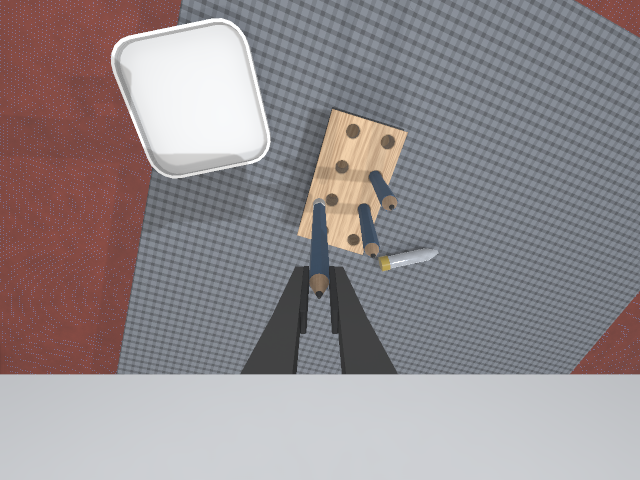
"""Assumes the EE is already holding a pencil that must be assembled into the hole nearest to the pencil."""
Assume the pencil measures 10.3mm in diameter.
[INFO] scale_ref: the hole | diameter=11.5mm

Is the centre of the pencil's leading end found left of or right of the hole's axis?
Left
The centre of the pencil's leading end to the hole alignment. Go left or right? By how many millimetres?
Right, 9.7 mm
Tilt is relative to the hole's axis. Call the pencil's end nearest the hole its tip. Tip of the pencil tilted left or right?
Left
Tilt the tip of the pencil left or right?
Right
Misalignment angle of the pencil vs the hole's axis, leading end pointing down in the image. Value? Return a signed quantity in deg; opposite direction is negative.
-1
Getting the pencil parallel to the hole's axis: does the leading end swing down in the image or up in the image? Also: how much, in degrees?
Down, 1°
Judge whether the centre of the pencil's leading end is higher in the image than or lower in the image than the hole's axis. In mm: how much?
Higher, 0.8 mm
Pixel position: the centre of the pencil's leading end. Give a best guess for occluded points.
(319, 203)
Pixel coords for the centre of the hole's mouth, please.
(331, 200)
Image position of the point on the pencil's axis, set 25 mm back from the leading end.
(319, 212)
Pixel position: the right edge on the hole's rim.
(338, 200)
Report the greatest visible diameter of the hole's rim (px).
13 px
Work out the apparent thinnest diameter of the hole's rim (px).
12 px
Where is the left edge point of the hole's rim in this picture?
(325, 199)
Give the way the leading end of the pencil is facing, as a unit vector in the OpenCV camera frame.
[0.00, -0.37, 0.93]
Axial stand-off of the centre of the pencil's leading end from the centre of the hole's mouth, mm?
Unclear when looking along the axis: about 7 to 36 mm. A look from the side would settle it.
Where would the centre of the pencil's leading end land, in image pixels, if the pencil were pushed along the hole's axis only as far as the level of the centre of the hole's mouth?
(320, 199)
